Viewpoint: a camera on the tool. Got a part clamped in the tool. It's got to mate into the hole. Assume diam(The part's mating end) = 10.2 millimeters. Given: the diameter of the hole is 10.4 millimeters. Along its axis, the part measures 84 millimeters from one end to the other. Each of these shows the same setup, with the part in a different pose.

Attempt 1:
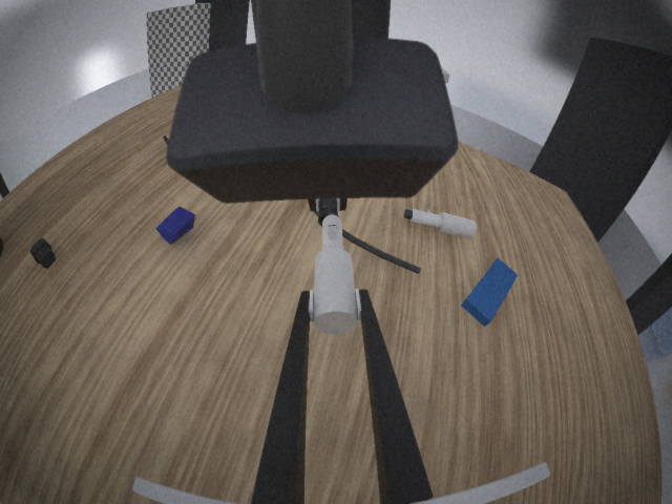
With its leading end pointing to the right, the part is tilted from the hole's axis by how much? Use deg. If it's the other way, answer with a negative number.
0
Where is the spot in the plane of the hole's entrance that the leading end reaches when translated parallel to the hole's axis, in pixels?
(331, 217)
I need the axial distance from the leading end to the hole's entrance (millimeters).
0.9

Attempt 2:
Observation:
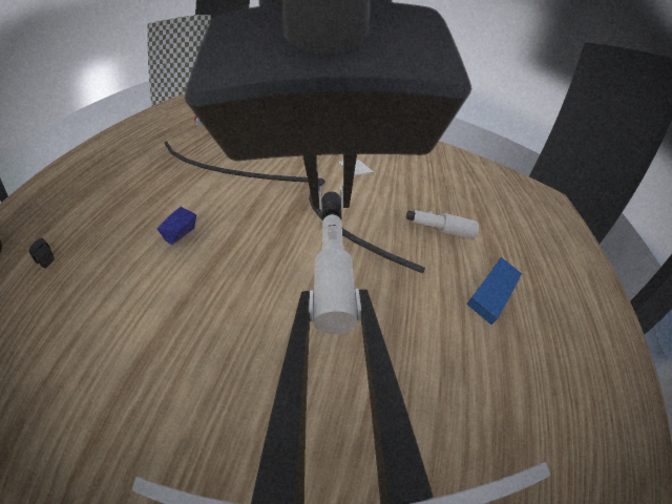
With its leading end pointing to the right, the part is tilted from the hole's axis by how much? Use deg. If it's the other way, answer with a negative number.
0
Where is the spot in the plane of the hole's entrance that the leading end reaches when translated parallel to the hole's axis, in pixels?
(331, 217)
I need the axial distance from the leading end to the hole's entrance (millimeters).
1.2

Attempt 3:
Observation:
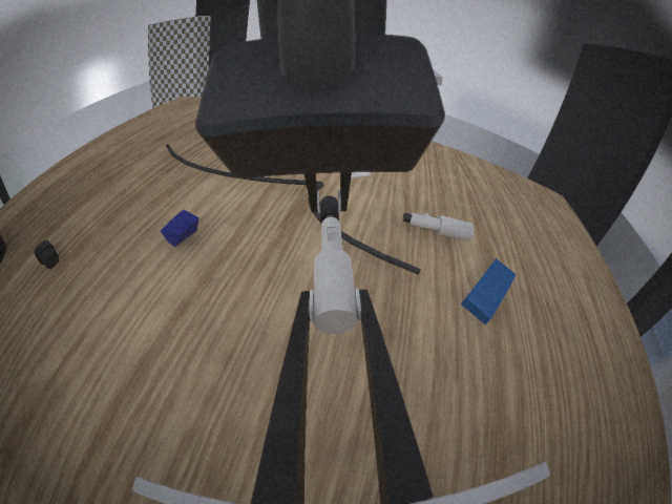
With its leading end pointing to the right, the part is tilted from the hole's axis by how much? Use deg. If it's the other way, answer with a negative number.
-1
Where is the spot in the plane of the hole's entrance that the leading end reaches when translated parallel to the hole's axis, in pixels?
(330, 215)
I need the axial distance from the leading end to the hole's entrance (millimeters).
6.2
